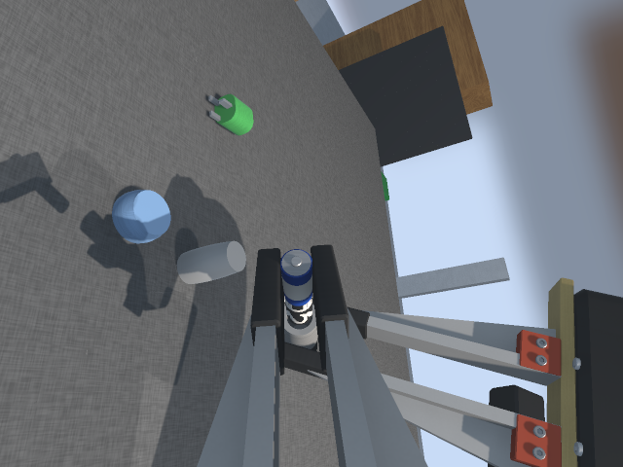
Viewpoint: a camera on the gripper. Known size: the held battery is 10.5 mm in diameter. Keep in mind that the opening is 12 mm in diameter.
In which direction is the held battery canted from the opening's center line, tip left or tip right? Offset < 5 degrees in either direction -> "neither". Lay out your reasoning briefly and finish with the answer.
Tip at [299, 313]
30 mm back along its center line: [297, 281]
If it were straight, that would be at [297, 281]
The difference has a component of 0.0 px left
At about 2.85 px/mm, that's 0.0 / 2.85 = 0.0 mm
Its back end leans asin(0.0 / 30) = 0° that way
Final answer: neither

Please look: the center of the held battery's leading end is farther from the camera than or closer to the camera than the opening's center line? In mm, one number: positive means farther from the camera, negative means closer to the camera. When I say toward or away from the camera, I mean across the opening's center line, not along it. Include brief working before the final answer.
Tip at [299, 313], opening at [299, 316]
Gap along the axis ≈ 20.2 mm
Pushed straight in, it lands at [300, 329]
Its miss has a component of 12.9 px closer to the camera
Scale that way ≈ 2.1 px/mm
Offset = 12.9 / 2.1 = 6.1 mm
Final answer: -6.1

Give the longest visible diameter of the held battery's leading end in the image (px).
24 px

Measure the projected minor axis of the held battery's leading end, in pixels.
23 px

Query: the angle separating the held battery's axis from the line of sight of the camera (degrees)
21 degrees
